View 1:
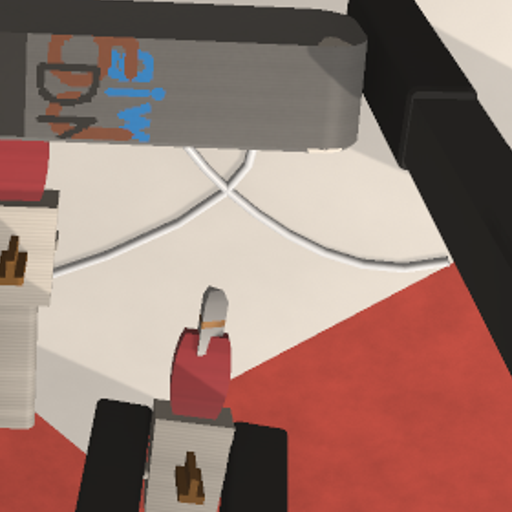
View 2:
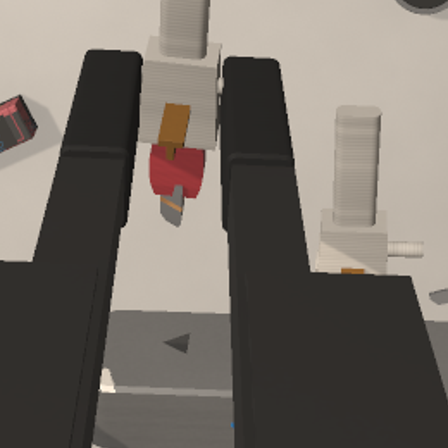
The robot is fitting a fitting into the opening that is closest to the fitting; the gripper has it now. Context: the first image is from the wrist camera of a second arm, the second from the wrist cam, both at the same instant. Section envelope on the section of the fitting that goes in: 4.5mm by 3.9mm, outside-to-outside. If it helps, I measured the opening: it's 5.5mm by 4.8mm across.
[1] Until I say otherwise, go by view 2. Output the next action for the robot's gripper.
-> Tilt the fitting's back end 5° left and 7° farther from the camera, pivoting on its leading end. Shift the fitting 0.7 mm closer to the camera. Then push it straight in.
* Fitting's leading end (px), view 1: [214, 289]
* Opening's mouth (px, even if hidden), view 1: [228, 122]
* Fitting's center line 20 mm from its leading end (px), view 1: [194, 407]
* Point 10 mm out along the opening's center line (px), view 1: [224, 183]
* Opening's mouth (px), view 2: [179, 342]
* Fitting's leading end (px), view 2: [174, 221]
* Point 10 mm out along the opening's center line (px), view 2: [177, 302]
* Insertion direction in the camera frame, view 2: [0.00, 0.85, 0.53]
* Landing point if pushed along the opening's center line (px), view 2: [182, 339]
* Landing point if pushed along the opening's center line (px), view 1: [226, 120]

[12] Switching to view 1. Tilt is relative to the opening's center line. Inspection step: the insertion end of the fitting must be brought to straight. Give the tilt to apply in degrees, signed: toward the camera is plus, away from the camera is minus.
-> 7°

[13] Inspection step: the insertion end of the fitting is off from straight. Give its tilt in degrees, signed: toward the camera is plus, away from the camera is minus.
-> -7°
